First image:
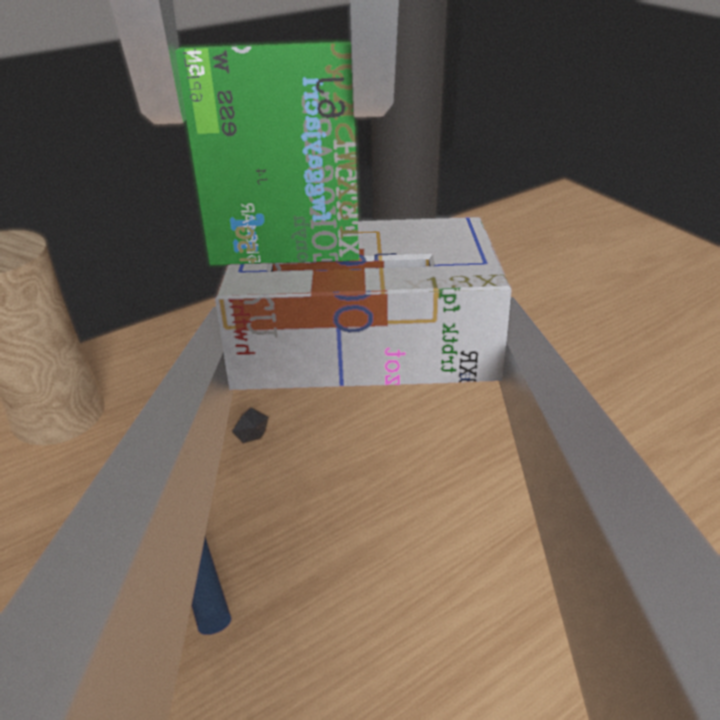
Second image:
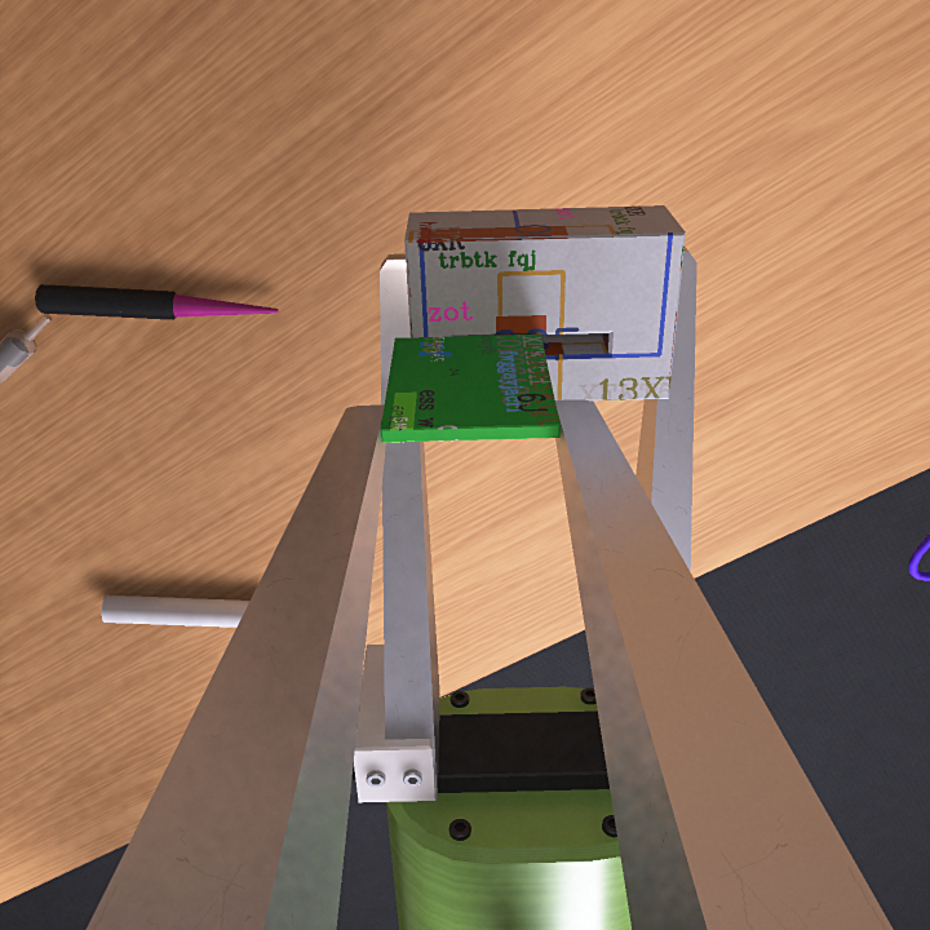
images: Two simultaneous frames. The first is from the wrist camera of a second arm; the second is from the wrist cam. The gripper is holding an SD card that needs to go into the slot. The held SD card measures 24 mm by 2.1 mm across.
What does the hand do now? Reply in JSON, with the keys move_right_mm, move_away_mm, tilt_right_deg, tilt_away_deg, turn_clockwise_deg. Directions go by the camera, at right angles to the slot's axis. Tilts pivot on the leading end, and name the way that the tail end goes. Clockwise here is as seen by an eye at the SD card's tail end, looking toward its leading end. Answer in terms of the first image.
{"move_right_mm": 10.5, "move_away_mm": -2.0, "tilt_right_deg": 0, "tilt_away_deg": 0, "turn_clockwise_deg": 0}
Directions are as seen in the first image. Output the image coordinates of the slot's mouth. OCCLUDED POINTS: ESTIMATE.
[350, 262]
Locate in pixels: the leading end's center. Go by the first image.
[285, 260]
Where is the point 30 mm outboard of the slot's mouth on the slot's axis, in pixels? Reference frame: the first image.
[342, 61]
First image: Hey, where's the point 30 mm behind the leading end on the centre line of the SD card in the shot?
[265, 61]
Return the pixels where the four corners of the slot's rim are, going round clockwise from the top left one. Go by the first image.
[272, 260], [429, 255], [431, 264], [269, 270]
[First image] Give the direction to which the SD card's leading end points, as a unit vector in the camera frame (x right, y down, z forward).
[0.03, 0.84, 0.54]
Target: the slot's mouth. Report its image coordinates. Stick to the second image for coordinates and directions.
[532, 346]
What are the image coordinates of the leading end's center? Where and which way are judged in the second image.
[468, 341]
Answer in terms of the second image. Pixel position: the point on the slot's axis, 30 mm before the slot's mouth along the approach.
[547, 432]
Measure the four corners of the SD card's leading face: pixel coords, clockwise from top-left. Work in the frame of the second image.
[395, 337], [540, 333], [540, 345], [395, 349]
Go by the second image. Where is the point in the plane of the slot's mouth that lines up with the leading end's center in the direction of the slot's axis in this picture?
[468, 341]
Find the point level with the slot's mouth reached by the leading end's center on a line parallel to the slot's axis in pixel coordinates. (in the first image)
[285, 261]
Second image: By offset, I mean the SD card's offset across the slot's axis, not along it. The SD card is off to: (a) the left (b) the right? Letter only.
a
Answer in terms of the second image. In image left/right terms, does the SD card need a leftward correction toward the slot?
No
